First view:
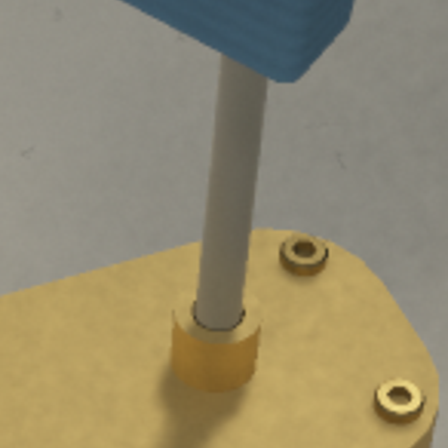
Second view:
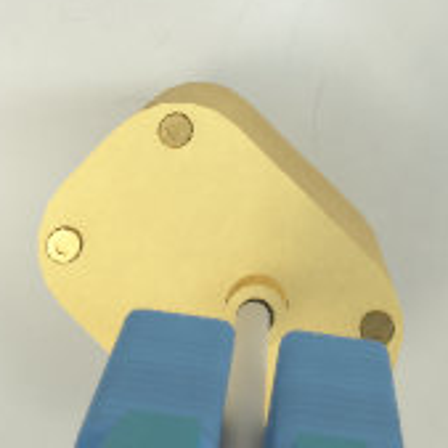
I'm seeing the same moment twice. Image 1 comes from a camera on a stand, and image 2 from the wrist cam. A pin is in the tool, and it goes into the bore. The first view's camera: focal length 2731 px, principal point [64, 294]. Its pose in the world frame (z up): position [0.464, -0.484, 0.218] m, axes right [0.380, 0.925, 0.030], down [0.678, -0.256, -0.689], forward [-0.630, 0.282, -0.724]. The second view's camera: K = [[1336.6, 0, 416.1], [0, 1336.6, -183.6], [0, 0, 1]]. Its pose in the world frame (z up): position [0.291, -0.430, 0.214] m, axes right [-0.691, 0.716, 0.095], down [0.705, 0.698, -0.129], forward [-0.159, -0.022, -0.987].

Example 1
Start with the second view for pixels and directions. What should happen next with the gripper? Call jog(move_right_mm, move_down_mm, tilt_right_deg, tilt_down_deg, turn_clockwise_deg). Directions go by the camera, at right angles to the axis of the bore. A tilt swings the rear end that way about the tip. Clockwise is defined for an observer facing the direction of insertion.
jog(0.3, -0.1, 0, 0, 0)
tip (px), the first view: [218, 313]
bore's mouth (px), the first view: [218, 311]
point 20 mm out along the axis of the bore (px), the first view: [235, 143]
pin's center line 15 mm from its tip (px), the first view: [231, 188]
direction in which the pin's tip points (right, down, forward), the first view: [-0.03, 0.69, 0.72]
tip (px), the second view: [252, 319]
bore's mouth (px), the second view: [254, 318]
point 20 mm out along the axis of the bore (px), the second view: [250, 364]
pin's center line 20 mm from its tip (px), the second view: [248, 365]
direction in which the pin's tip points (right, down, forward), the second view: [-0.10, 0.13, 0.99]
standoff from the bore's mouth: 0.2 mm
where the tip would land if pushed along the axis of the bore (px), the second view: [252, 318]
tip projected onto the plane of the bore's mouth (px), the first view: [217, 314]
